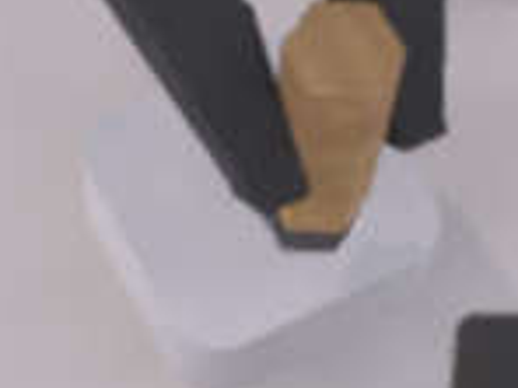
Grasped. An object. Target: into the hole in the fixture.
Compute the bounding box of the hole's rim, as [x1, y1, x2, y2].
[261, 165, 360, 249]

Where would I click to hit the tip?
[317, 190]

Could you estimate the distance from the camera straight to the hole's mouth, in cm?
28.6 cm

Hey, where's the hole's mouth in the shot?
[310, 207]

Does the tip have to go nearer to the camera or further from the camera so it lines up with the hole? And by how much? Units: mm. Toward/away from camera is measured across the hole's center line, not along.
2.5 mm further

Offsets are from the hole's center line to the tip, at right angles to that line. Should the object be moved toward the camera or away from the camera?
away from the camera

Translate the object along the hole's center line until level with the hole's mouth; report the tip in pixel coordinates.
[311, 221]

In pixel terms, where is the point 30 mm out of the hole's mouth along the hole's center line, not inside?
[327, 116]

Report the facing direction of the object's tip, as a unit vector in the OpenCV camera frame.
[0.02, 0.33, 0.94]

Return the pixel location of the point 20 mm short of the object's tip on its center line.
[328, 128]

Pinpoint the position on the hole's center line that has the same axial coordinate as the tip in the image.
[316, 176]

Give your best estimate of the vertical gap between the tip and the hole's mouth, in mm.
10.8
